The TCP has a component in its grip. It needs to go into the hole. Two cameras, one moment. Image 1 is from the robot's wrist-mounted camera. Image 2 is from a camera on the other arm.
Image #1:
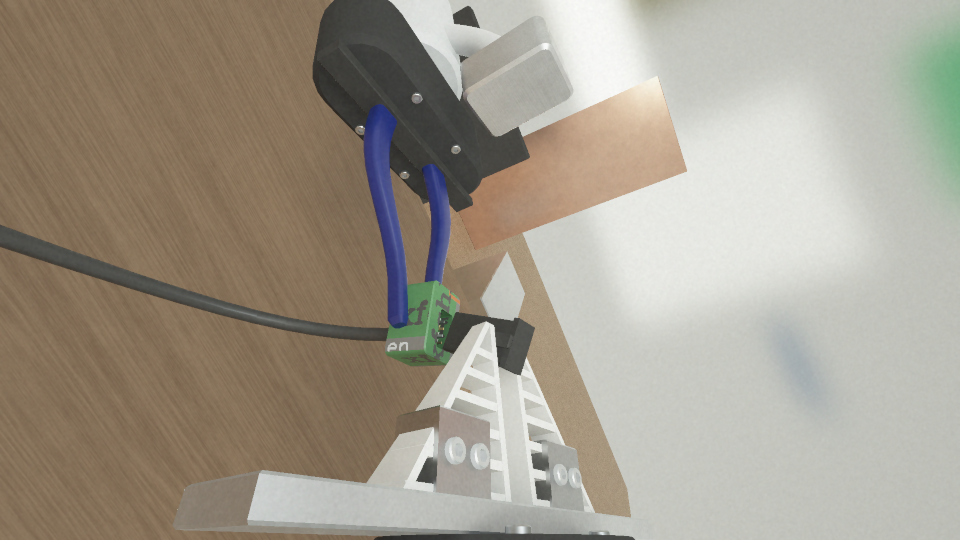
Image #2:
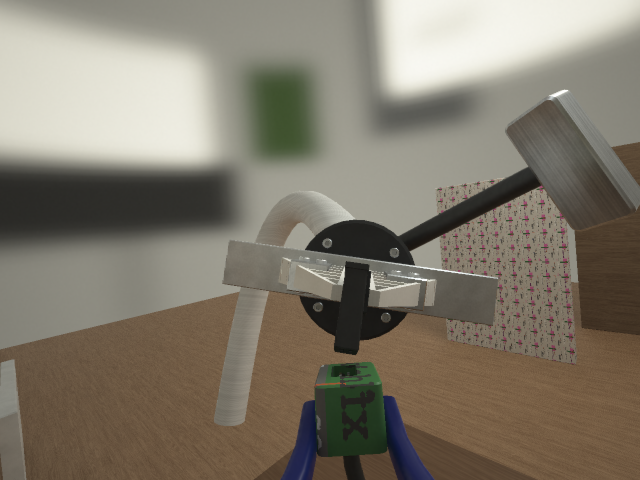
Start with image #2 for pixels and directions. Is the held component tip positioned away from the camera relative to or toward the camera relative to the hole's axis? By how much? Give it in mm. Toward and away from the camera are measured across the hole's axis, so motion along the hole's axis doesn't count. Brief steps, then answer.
Image #2: tip at (345, 351), hole at (344, 370)
Image #1: tip at (456, 333), hole at (444, 330)
Let g be the gap along the axis, d the offset away from image #2's camera, and s the offset to the right in image #2
s ≈ 0.9 mm
In image #2 it looks 5.4 mm out along the axis: 0.97 g + 0.22 d = 5.4
In image #1 it looks 1.3 mm across the axis (down is positive): 0.93 d - 0.36 s = 1.3
Solving: g = 5.2 mm, d = 1.7 mm
Answer: away, 1.7 mm
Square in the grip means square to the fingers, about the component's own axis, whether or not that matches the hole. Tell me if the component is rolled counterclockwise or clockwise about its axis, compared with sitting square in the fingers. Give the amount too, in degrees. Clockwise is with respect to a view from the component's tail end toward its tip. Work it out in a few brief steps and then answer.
Across its tip, its midline runs from (333, 349) to (357, 353)
Square in the fingers, that would run from (333, 349) to (357, 353)
So it's rolled about 0°
Answer: 0 deg
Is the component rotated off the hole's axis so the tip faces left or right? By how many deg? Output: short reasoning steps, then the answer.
Tip at (345, 351)
20 mm back along its center line: (353, 290)
If it were straight, that would be at (341, 286)
The difference has a component of 12.6 px right
At about 2.97 px/mm, that's 12.6 / 2.97 = 4.2 mm
Its tail end leans asin(4.2 / 20) = 12° that way, so its tip points left
Answer: left, 12 deg
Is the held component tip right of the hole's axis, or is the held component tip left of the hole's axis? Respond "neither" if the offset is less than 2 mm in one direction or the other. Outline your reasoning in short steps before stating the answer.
Tip at (345, 351), hole at (344, 370)
Gap along the axis ≈ 5.2 mm
Pushed straight in, it lands at (346, 369)
Its miss has a component of 2.9 px right
Scale that way ≈ 3.24 px/mm
Offset = 2.9 / 3.24 = 0.9 mm
Answer: neither
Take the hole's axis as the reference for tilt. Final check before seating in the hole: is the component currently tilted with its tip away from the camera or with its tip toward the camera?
It is tilted with its tip 16° toward the camera.
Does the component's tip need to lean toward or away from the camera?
It needs to lean away from the camera.
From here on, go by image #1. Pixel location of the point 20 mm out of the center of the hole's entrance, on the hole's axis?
(498, 326)
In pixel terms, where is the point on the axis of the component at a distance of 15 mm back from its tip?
(488, 340)
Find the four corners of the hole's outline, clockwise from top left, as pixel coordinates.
(441, 308), (452, 316), (448, 353), (435, 346)
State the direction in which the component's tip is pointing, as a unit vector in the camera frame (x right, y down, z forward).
[-0.70, -0.03, 0.71]
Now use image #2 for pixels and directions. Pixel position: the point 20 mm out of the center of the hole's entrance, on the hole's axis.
(339, 303)
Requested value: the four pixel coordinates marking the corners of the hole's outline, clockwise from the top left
(332, 366), (355, 364), (357, 375), (330, 377)
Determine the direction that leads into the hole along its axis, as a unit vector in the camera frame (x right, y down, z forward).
[0.06, 0.98, -0.21]
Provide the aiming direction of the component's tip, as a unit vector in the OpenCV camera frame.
[-0.16, 0.87, -0.46]
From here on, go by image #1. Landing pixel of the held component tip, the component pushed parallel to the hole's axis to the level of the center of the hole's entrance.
(442, 334)
